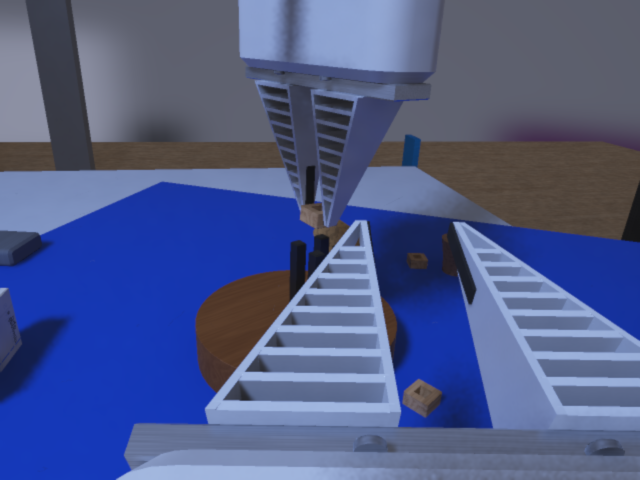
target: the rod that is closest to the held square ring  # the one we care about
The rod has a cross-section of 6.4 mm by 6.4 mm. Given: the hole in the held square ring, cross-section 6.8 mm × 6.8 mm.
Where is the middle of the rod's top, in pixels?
(317, 252)
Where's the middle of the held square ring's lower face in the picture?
(318, 222)
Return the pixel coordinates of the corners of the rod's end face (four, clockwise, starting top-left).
(310, 251), (317, 249), (323, 253), (316, 255)
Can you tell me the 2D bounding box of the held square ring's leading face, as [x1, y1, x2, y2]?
[299, 216, 337, 229]
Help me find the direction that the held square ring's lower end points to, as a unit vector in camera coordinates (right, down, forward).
[-0.12, 0.92, 0.38]
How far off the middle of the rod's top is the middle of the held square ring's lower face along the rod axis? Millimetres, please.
16.6 mm
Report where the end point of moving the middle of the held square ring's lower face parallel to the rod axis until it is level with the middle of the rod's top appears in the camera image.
(317, 252)
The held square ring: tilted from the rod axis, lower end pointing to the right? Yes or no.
no
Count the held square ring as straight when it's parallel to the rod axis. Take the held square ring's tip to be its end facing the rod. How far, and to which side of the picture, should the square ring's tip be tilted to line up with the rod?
4° to the right
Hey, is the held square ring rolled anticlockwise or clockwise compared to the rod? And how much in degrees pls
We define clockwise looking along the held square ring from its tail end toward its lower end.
0°
